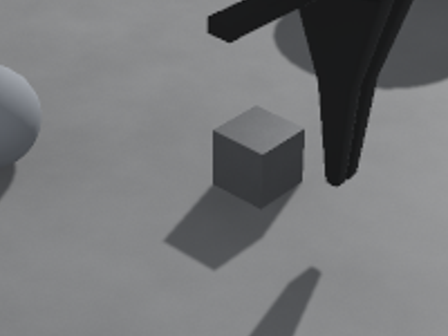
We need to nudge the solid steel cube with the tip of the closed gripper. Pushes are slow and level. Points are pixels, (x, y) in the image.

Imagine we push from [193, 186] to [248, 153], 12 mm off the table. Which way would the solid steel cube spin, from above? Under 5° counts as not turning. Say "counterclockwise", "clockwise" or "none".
clockwise
